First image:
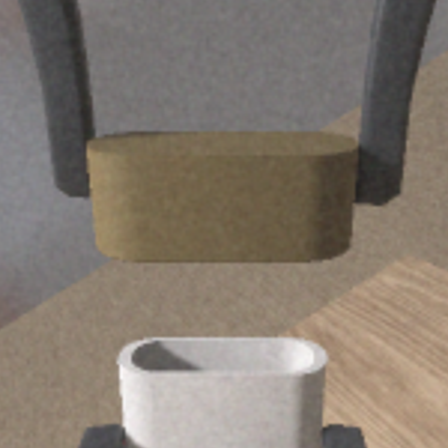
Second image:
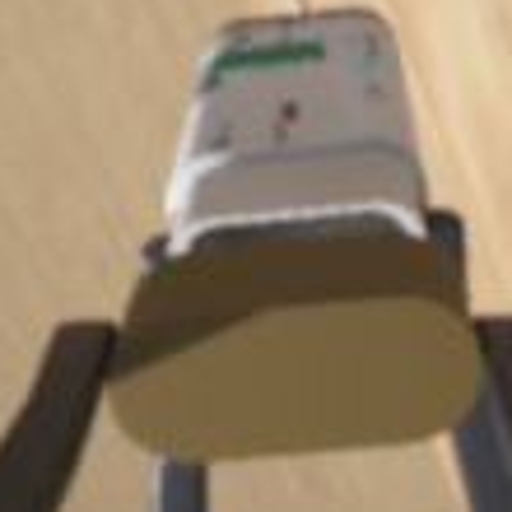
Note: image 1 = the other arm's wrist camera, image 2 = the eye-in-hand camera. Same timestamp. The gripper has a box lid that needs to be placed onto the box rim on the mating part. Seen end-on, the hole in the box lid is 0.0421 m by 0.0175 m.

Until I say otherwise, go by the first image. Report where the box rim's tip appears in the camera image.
(222, 355)
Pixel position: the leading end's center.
(224, 243)
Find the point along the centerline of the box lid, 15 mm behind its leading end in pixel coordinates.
(223, 159)
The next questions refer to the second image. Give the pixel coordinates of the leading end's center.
(296, 310)
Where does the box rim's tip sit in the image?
(297, 257)
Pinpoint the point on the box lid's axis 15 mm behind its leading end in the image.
(294, 370)
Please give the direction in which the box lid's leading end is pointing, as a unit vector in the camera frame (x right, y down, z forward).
[-0.01, -0.48, 0.88]
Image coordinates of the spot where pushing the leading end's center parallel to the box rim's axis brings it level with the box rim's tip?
(297, 239)
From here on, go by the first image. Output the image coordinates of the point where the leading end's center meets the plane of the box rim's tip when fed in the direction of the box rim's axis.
(225, 348)
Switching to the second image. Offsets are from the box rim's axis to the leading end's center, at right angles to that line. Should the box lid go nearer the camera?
No
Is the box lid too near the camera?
Yes
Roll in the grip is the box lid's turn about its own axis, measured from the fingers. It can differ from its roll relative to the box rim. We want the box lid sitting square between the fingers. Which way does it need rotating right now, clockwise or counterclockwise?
It needs rotating clockwise, by 5°.
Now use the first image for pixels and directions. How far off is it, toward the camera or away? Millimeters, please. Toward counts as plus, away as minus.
-3.2 mm
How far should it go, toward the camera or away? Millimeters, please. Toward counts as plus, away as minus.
+3.2 mm
